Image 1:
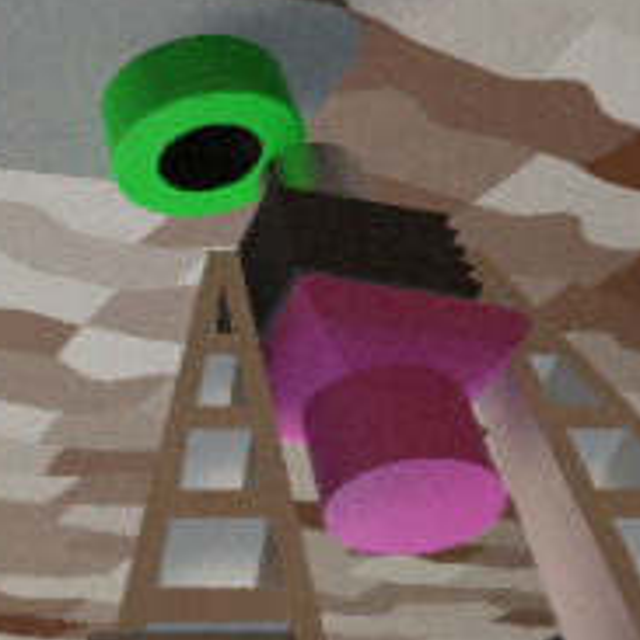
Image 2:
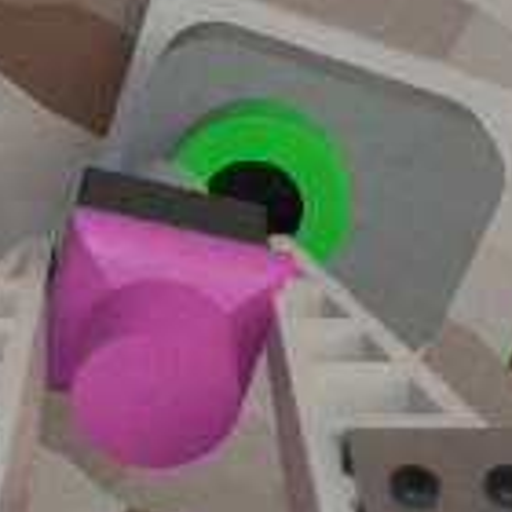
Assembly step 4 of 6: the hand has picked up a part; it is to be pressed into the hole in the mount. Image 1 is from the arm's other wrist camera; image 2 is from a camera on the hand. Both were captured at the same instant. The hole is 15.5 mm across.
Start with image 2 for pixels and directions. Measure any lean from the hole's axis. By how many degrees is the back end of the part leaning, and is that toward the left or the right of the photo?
7°, toward the right.
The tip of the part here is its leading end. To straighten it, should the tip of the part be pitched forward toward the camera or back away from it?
The tip should be pitched back away from the camera.
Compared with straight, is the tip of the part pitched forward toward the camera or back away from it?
The tip is pitched forward toward the camera.
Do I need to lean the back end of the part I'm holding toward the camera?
Yes.
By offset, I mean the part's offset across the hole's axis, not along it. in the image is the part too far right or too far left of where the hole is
too far left
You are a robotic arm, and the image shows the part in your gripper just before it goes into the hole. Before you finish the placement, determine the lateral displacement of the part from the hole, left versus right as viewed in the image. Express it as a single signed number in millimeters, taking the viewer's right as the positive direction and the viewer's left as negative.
-13.5 mm
